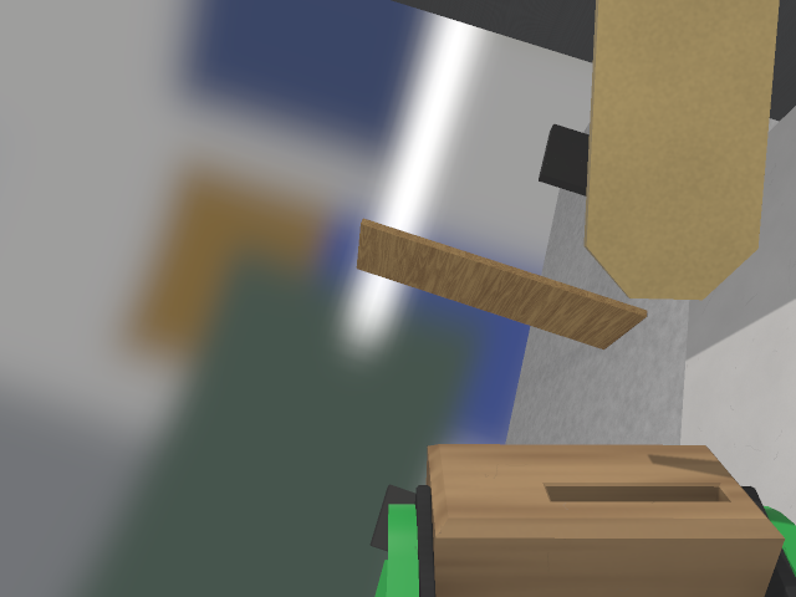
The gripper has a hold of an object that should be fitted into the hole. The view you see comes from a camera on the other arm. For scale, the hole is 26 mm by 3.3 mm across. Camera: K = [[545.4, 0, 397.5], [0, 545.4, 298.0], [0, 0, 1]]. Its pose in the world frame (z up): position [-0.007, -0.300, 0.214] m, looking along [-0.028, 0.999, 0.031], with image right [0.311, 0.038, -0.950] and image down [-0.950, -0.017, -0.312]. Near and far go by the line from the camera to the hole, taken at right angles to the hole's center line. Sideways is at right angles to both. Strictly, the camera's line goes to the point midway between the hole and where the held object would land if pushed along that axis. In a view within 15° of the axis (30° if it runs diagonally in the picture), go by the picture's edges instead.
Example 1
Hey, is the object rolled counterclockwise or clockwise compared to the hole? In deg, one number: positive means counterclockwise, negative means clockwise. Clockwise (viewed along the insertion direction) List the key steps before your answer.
Across its tip, its midline runs from [629, 297] to [701, 299]
Matched to the hole, that would run from [630, 298] to [698, 299]
So it's rolled about 8° clockwise
Final answer: -8

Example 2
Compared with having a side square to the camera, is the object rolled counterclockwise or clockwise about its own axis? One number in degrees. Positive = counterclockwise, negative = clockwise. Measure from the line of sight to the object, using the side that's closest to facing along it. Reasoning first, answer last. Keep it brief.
Across its tip, its midline runs from [629, 297] to [701, 299]
Square to the camera, that would run from [627, 296] to [704, 300]
So it's rolled about 19° counterclockwise
Final answer: 19

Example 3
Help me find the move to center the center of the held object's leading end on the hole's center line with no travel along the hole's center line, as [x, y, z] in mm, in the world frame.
[-7.2, -15.0, 3.9]

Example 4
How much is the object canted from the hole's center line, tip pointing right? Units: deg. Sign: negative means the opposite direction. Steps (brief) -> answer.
Tip at [664, 298]
30 mm back along its center line: [678, 100]
If it were straight, that would be at [707, 94]
The difference has a component of 29.9 px left
At about 7.8 px/mm, that's 29.9 / 7.8 = 3.8 mm
Its rear end leans asin(3.8 / 30) = 7° that way, so its tip points right
Final answer: 7

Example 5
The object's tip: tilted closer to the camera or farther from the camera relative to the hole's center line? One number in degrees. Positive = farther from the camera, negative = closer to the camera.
-14

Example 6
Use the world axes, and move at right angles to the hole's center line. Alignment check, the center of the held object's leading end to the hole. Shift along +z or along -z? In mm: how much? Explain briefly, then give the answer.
Move right ≈ 1.9 mm, along [0.11, -0.41, -0.91]
Move farther from the camera ≈ -17.0 mm, along [0.44, 0.84, -0.33]
z: 1.9 × -0.91 + -17.0 × -0.33 = 3.9 mm
Final answer: 3.9 mm +z

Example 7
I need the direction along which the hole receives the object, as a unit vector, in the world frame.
[-0.89, 0.36, -0.27]

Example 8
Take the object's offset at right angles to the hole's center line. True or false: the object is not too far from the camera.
False

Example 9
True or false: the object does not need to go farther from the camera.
True

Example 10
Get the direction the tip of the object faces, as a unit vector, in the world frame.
[-0.95, 0.10, -0.30]
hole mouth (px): [637, 492]
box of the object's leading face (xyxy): [628, 297, 702, 300]
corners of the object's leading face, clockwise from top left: [628, 297], [700, 299], [702, 300], [629, 298]
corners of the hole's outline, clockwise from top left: [545, 484], [719, 484], [732, 500], [551, 499]
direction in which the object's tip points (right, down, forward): [-0.01, 0.99, 0.11]
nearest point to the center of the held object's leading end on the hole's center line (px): [670, 344]
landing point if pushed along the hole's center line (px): [637, 428]
